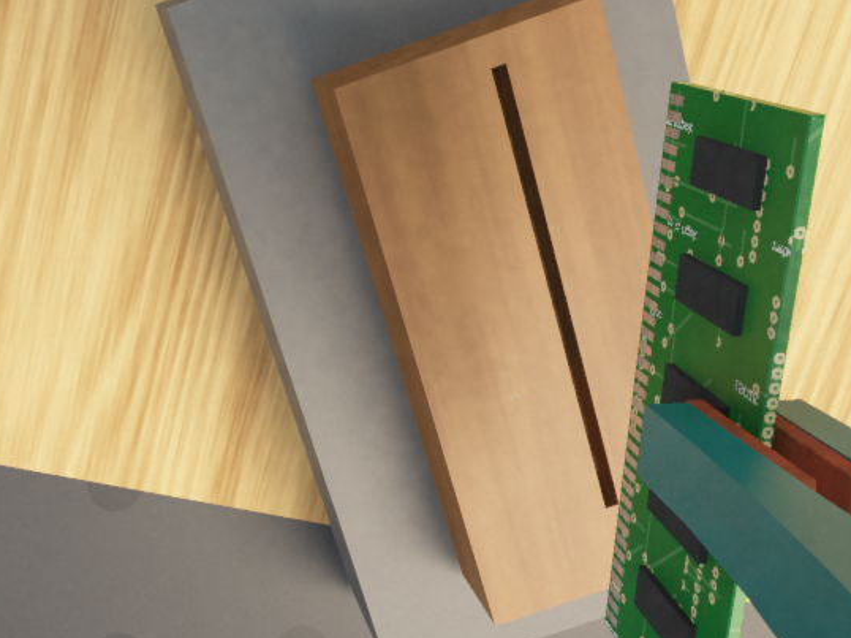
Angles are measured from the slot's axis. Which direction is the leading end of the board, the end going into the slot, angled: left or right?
right
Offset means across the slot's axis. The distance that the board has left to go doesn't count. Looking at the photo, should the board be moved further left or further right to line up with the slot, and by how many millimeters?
Further right, 1.2 mm
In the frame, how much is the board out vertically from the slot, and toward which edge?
1.6 mm, toward the bottom edge
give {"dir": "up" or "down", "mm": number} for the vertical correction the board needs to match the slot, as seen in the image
{"dir": "up", "mm": 1.6}
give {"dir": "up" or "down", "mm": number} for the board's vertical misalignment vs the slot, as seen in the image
{"dir": "down", "mm": 1.6}
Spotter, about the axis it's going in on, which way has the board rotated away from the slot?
Clockwise
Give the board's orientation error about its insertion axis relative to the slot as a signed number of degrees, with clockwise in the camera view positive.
18.7°
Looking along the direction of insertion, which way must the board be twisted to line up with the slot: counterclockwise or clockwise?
counterclockwise
